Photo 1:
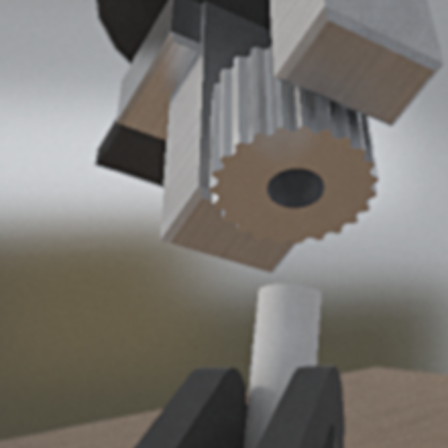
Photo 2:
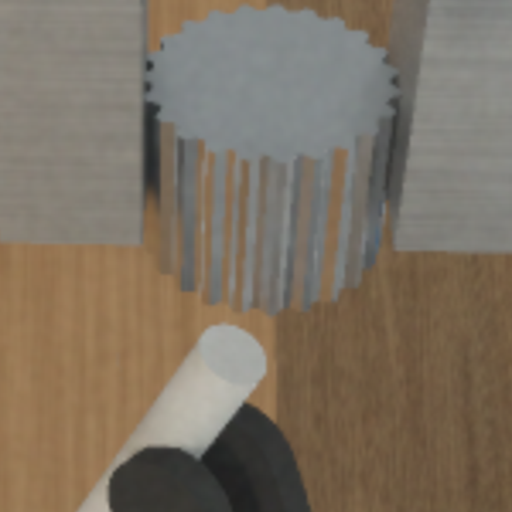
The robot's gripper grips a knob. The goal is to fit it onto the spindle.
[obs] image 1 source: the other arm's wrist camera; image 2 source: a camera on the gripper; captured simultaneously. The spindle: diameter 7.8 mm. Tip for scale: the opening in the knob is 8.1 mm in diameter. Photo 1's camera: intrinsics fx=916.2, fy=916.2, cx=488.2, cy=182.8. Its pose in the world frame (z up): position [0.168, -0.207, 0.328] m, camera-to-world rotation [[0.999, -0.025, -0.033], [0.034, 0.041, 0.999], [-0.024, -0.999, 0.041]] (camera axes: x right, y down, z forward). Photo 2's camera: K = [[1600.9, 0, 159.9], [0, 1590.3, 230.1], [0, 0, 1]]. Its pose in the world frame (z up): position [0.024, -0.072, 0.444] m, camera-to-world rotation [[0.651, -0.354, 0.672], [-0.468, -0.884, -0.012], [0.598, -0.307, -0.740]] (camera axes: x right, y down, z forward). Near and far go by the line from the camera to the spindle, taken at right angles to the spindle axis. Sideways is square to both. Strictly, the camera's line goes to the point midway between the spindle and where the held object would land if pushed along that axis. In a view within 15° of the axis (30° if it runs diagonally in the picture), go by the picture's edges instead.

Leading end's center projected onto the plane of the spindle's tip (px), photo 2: [193, 328]
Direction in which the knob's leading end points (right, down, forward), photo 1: [0.19, 0.70, -0.69]
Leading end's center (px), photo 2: [261, 231]
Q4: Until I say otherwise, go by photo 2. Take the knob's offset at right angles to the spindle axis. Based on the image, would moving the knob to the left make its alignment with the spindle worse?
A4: Yes
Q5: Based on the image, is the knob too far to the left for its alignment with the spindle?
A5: Yes
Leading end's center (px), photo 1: [296, 188]
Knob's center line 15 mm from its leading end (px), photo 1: [291, 119]
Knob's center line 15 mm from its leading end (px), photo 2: [268, 112]
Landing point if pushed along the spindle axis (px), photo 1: [286, 304]
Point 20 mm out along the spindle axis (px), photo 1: [301, 153]
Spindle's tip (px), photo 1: [290, 293]
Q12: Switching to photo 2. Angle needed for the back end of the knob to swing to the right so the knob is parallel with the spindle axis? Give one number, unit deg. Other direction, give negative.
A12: 22
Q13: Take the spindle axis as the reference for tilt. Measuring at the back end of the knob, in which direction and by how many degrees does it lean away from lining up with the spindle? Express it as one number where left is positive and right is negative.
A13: +22°
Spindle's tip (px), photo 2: [233, 354]
